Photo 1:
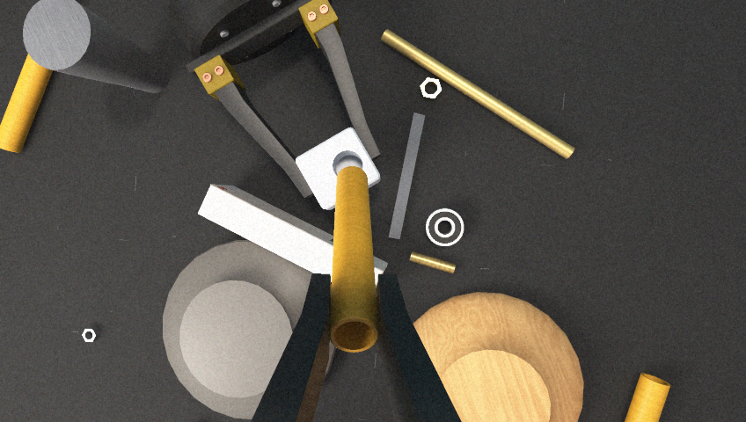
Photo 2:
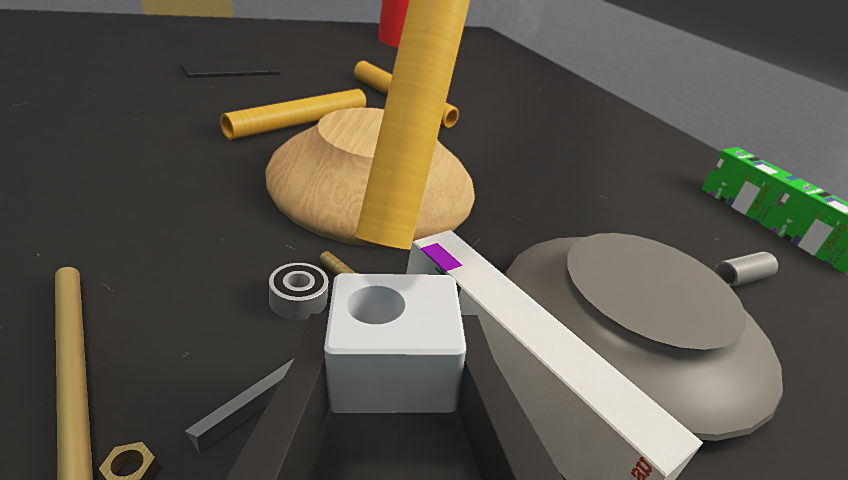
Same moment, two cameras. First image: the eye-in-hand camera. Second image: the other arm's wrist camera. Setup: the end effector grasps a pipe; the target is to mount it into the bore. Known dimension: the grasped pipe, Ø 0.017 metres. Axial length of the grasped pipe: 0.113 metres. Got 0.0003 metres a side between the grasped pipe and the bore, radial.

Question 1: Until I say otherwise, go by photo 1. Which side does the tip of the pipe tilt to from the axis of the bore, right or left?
left
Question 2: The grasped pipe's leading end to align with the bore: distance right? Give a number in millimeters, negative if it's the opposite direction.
-4
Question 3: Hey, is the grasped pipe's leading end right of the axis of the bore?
yes
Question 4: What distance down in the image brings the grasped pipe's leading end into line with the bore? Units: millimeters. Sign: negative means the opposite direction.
-10
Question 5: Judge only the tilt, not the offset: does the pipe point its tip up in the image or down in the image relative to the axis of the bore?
up
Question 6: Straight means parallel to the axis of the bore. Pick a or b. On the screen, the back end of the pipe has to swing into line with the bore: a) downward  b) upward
b
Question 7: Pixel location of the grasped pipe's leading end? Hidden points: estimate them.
(352, 180)
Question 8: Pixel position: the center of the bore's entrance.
(347, 165)
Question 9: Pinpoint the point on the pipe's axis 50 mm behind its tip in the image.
(352, 231)
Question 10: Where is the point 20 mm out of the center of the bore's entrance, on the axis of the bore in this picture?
(344, 161)
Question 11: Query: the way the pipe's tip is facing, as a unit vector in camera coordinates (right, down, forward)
[-0.04, -0.52, 0.85]
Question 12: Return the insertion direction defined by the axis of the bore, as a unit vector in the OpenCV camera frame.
[0.02, 0.01, 1.00]
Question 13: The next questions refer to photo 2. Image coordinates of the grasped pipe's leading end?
(382, 242)
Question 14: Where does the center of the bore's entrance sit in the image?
(376, 304)
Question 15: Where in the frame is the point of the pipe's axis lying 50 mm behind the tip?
(421, 77)
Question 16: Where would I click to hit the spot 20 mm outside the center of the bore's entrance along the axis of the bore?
(376, 249)
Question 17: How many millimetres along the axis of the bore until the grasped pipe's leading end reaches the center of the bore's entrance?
16 mm
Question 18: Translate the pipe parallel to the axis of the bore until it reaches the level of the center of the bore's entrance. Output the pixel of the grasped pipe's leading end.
(382, 282)
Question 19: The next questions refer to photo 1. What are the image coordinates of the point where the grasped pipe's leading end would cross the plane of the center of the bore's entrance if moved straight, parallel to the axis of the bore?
(353, 182)
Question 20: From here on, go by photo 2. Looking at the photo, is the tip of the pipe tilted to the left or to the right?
To the left.
